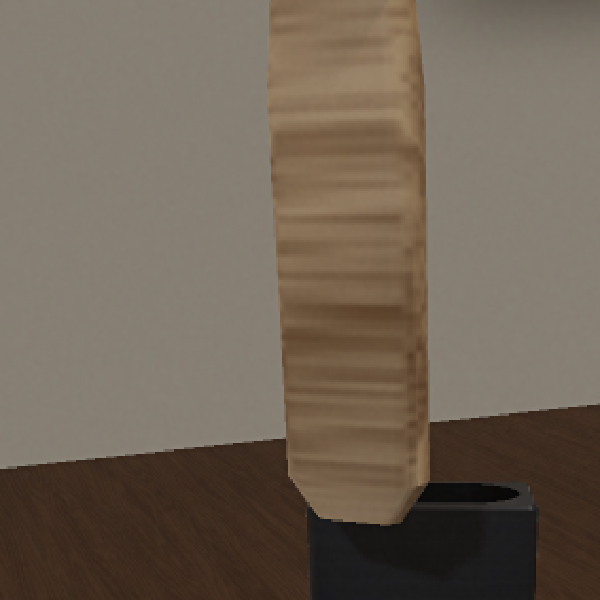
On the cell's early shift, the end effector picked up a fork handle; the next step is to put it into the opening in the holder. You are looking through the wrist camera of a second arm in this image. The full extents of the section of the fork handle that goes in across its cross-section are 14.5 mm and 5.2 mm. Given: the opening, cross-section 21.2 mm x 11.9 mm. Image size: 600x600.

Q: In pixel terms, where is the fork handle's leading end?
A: (360, 518)
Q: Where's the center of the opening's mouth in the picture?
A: (422, 493)
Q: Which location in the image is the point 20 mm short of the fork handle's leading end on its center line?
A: (352, 303)
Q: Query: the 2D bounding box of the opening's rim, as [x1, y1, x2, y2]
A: [326, 483, 520, 503]
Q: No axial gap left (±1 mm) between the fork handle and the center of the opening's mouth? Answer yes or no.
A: yes
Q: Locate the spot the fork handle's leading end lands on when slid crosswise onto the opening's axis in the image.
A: (422, 491)
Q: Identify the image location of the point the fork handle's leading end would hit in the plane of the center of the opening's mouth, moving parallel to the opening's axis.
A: (360, 520)
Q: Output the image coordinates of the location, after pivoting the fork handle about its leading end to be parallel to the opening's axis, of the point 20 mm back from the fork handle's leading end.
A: (355, 302)
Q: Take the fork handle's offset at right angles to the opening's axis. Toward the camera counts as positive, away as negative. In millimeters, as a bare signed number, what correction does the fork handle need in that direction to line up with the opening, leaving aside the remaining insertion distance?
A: -14
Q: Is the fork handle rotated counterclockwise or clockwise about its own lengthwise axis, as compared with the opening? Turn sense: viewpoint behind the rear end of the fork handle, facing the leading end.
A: clockwise
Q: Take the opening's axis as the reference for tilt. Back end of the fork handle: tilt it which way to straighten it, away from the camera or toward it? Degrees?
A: Away from the camera, 2.3°
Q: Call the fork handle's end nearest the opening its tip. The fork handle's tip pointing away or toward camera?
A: away
